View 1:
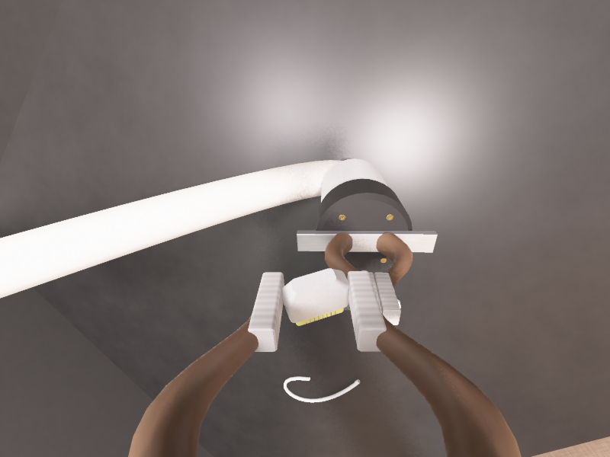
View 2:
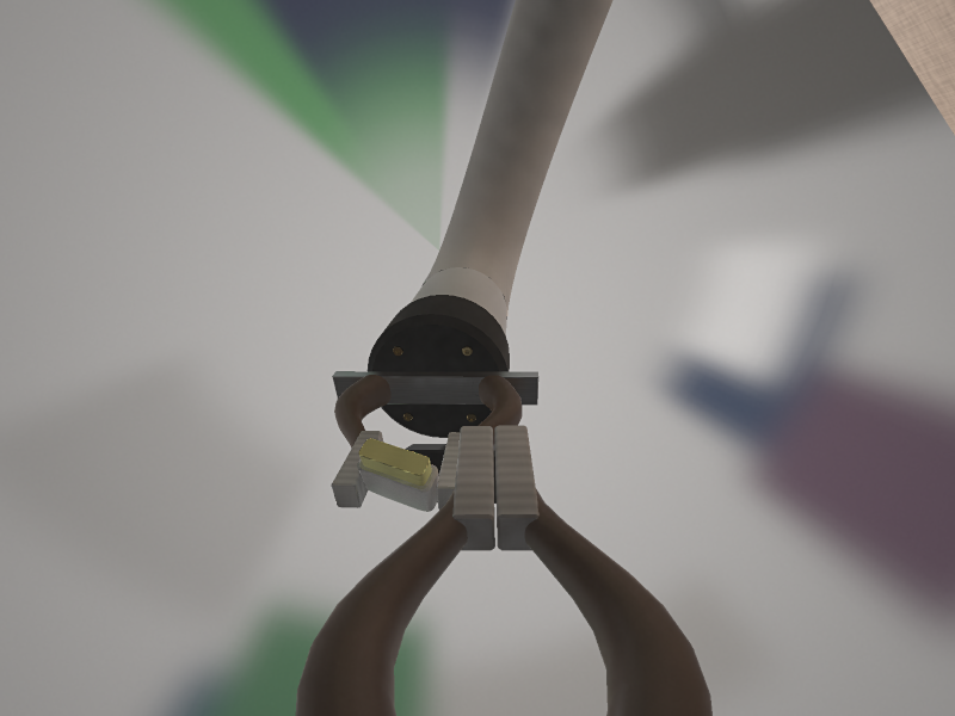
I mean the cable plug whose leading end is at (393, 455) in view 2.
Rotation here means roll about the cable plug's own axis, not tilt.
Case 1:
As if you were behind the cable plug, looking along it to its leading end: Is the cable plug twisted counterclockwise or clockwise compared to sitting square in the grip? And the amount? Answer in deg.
Counterclockwise, 16.0°
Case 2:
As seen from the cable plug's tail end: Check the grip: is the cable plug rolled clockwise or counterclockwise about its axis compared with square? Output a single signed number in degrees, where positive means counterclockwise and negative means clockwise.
16.0
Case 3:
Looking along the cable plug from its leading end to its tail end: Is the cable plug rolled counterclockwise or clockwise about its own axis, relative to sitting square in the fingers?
Clockwise
